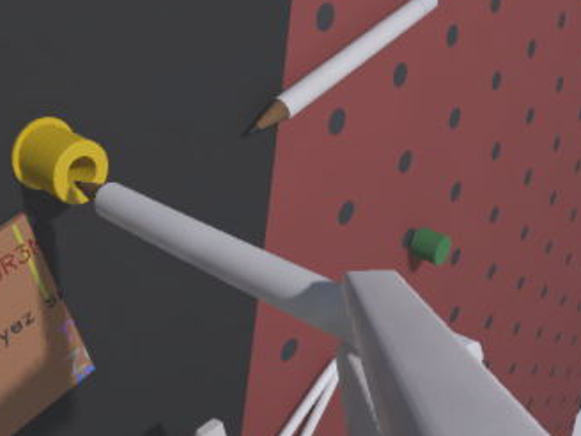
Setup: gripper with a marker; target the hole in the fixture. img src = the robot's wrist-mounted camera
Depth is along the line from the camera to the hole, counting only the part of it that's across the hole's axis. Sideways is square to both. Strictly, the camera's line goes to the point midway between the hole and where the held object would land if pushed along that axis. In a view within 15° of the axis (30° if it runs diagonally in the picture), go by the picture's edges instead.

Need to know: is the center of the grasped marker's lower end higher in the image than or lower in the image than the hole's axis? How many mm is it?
4 mm lower
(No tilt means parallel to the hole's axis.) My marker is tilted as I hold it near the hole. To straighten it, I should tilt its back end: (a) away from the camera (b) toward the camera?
a
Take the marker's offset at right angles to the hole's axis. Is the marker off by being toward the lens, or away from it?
Toward the lens, 3 mm.
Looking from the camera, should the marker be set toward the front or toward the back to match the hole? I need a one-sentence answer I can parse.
It should be set toward the back.
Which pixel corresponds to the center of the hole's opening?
(81, 173)
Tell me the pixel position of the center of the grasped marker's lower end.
(74, 182)
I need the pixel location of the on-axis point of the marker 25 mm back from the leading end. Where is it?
(118, 204)
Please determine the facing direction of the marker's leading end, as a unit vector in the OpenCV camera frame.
[-0.67, -0.19, 0.72]
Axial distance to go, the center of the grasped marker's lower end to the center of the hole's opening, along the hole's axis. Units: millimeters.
3 mm
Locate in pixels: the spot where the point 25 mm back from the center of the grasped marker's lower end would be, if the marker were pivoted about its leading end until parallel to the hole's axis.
(122, 207)
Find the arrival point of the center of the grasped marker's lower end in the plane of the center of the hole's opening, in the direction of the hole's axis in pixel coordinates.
(69, 179)
